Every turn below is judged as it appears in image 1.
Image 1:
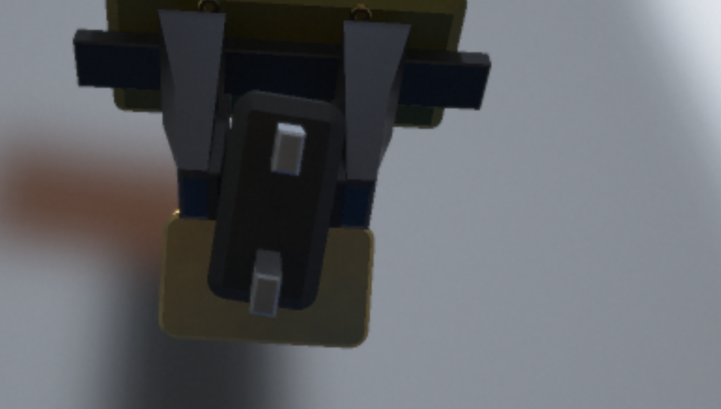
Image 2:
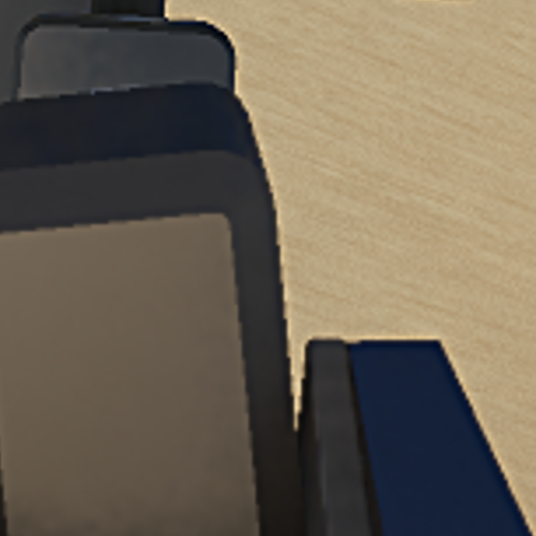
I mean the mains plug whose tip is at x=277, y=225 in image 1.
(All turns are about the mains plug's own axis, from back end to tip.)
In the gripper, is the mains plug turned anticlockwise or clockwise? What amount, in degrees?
6° clockwise
